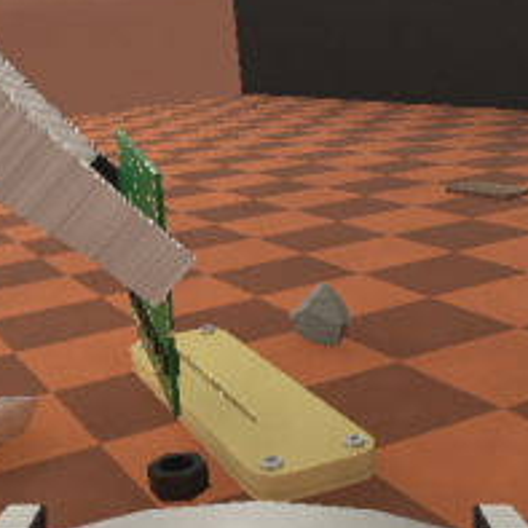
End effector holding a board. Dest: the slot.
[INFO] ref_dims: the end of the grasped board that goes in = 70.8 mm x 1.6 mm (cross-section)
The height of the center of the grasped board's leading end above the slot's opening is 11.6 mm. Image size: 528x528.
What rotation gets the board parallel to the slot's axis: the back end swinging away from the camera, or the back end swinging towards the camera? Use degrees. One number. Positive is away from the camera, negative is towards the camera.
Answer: 3

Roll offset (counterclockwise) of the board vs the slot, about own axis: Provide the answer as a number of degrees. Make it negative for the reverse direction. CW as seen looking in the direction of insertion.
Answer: -8
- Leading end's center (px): [154, 364]
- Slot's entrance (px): [211, 380]
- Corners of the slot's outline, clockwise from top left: [172, 349], [178, 348], [259, 418], [252, 419]
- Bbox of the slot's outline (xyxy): [172, 348, 259, 419]
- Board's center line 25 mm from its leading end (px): [146, 277]
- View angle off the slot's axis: 70°
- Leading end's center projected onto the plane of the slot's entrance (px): [159, 403]
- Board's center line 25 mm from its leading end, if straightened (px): [142, 276]
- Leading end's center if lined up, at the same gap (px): [207, 342]
